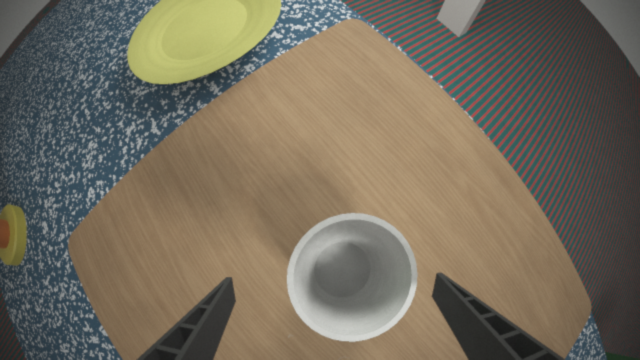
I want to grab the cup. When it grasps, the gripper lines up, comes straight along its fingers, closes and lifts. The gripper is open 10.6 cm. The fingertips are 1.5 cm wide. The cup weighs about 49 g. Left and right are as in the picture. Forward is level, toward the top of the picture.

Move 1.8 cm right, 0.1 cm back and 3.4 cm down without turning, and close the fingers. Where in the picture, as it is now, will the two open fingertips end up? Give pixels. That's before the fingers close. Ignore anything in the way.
(276, 285) and (436, 278)

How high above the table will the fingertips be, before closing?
4.7 cm

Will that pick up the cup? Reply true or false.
true
